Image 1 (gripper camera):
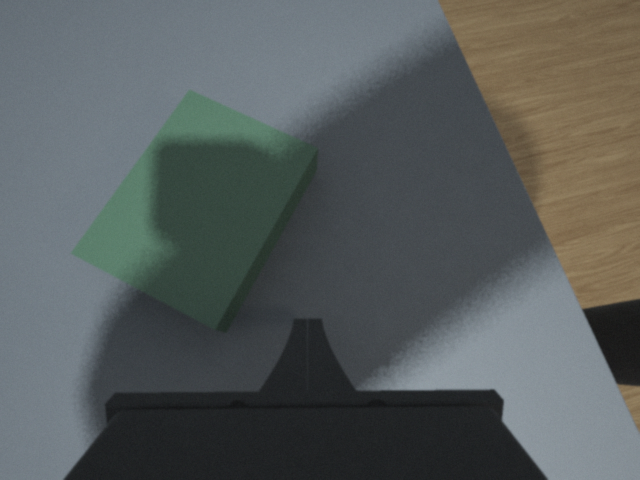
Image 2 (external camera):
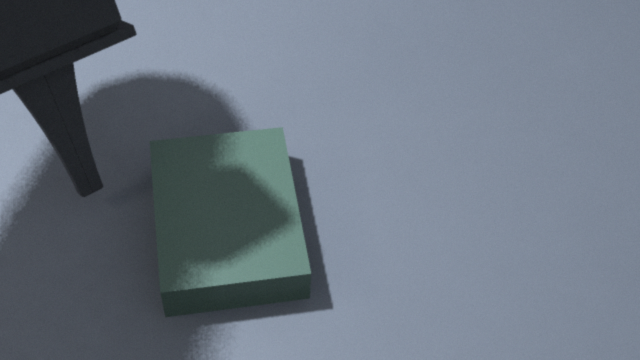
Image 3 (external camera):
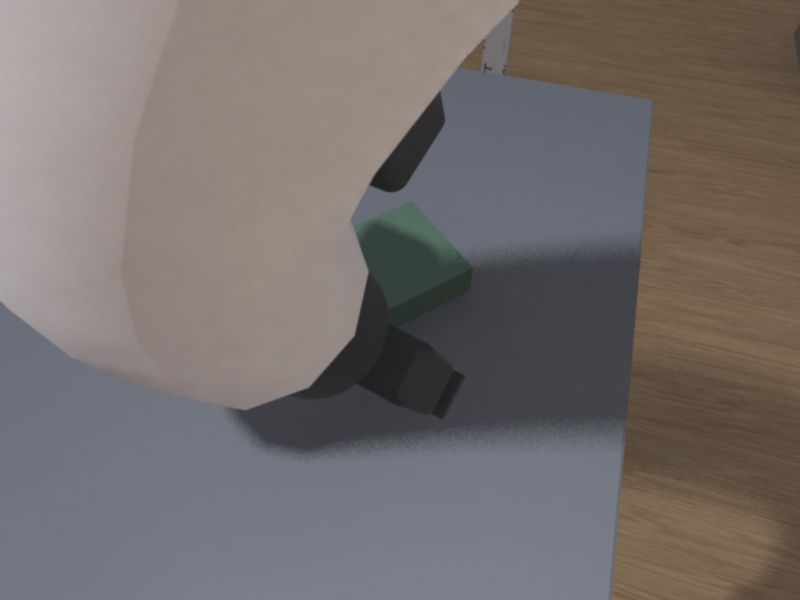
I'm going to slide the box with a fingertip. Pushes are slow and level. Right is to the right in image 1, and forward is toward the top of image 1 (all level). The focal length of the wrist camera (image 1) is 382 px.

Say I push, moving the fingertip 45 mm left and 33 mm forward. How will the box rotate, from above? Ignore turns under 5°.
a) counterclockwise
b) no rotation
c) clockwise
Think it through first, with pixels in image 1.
The push goes from (307, 325) to (213, 253).
In image 1, it goes mostly left.
The center of mass is at (207, 207).
The push's line passes below the center of mass.
Pushing left, below the center of mass, turns it clockwise.
Answer: c
